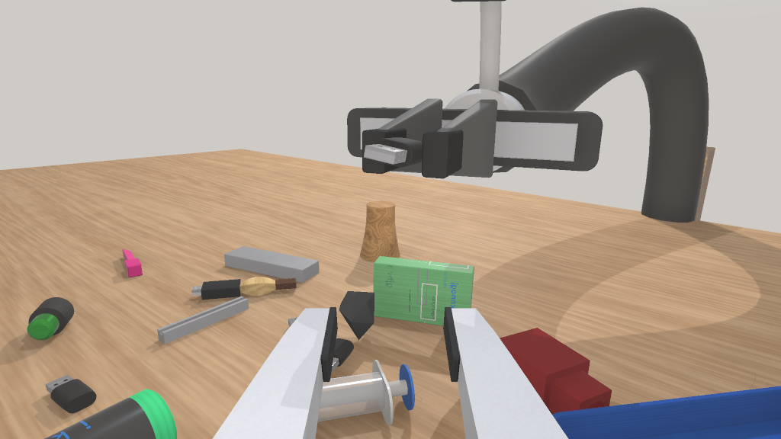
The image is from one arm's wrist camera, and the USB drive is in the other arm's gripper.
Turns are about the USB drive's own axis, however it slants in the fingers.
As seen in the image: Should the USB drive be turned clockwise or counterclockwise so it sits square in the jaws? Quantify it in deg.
9.1° counterclockwise
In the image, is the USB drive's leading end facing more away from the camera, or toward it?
Toward
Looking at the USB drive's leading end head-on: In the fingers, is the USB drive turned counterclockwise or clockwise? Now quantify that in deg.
9.1° clockwise
